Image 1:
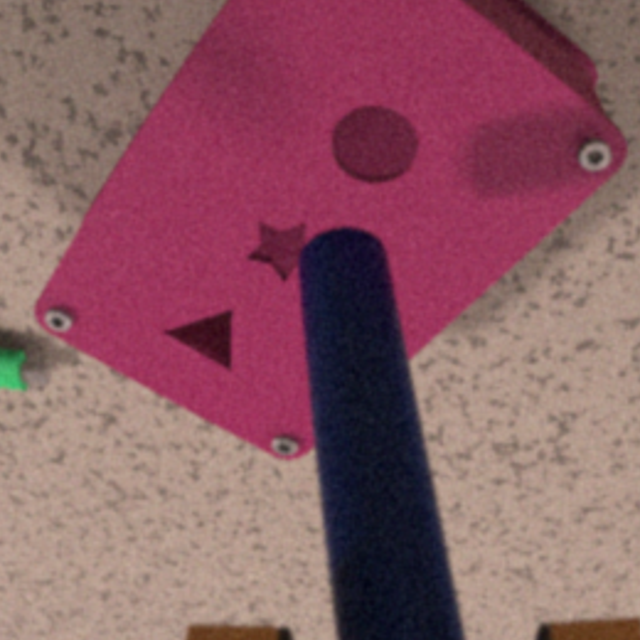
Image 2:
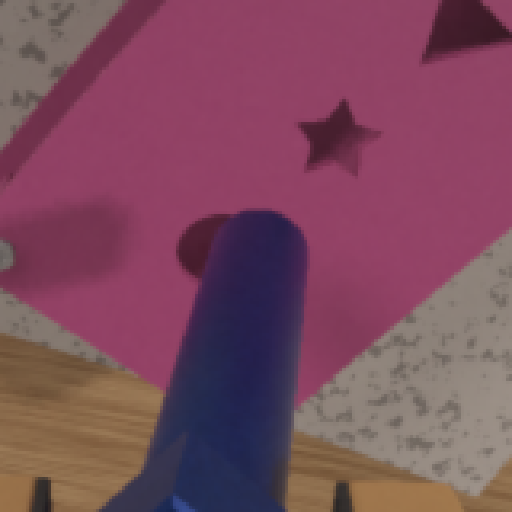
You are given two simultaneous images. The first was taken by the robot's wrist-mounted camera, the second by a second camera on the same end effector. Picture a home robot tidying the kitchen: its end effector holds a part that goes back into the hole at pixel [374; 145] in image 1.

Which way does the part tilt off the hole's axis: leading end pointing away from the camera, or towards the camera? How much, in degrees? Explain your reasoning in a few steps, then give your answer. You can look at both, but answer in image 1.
If it were straight, the part would be seen about 36° from end-on
It's seen about 41° from end-on
Its rear end leans 41 - 36 = 5° away from the camera, so its leading end points towards the camera
Answer: Towards, 5 deg
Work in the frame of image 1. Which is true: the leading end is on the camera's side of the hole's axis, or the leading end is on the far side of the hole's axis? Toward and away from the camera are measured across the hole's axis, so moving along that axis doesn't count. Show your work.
Image 1: leading end at (342, 262), hole at (374, 145)
Image 2: leading end at (260, 253), hole at (220, 252)
Let g be the gap along the axis, d the offset away from image 1's camera, and s the offset to the right in image 1
s ≈ -2.4 mm
In image 1 it looks 17.6 mm out along the axis: 0.47 g + 0.88 d + 0.02 s = 17.6
In image 2 it looks 0.7 mm out along the axis: 0.48 g - 0.83 d - 0.26 s = 0.7
Solving: g = 18.1 mm, d = 10.4 mm
Answer: Far side
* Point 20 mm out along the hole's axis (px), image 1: (366, 212)
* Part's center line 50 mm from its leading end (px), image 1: (388, 562)
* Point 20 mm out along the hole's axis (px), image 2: (228, 320)
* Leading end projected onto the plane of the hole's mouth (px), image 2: (249, 198)
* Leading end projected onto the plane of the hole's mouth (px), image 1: (352, 198)
